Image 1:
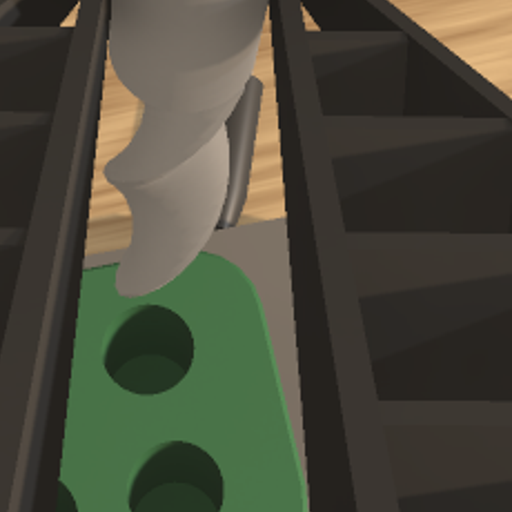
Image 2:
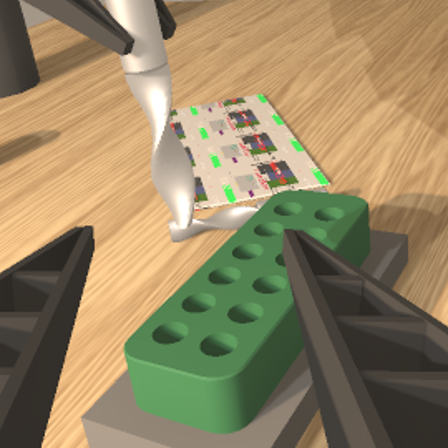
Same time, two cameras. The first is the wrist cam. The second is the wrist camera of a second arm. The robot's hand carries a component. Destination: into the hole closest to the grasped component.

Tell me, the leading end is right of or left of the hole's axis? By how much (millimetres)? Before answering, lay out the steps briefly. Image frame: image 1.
Leading end at (155, 252), hole at (147, 348)
Gap along the axis ≈ 48.2 mm
Pushed straight in, it lands at (159, 382)
Its miss has a component of 10.3 px right
Scale that way ≈ 7.08 px/mm
Offset = 10.3 / 7.08 = 1.5 mm
Answer: Right, 1.5 mm
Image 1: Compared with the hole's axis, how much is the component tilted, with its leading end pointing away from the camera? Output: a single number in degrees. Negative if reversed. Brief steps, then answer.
Leading end at (155, 252)
50 mm back along its center line: (182, 49)
If it were straight, that would be at (149, 36)
The difference has a component of 13.3 px closer to the camera
At about 9.97 px/mm, that's 13.3 / 9.97 = 1.3 mm
Its rear end leans asin(1.3 / 50) = 1° that way, so its leading end points farther from the camera
Answer: 1
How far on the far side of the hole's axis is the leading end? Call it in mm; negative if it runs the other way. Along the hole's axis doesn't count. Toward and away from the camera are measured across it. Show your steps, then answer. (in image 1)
Image 1: leading end at (155, 252), hole at (147, 348)
Image 2: leading end at (183, 219), hole at (218, 344)
Let g be the gap along the axis, d the offset away from image 1's camera, and s the offset to the right in image 1
s ≈ 1.4 mm
In image 1 it looks 10.6 mm out along the axis: 0.32 g + 0.95 d - 0.01 s = 10.6
In image 2 it looks 40.3 mm out along the axis: 0.81 g - 0.41 d - 0.43 s = 40.3
Solving: g = 48.0 mm, d = -5.0 mm
Answer: -5.0
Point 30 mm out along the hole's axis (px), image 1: (144, 271)
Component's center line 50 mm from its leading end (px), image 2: (145, 66)
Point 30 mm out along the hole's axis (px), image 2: (206, 269)
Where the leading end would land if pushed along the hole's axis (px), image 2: (204, 342)
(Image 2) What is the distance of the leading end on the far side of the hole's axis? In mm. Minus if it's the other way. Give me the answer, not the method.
2.4
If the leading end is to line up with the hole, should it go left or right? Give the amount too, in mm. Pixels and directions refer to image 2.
Right, 4.5 mm
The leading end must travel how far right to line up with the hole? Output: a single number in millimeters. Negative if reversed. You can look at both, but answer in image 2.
4.5
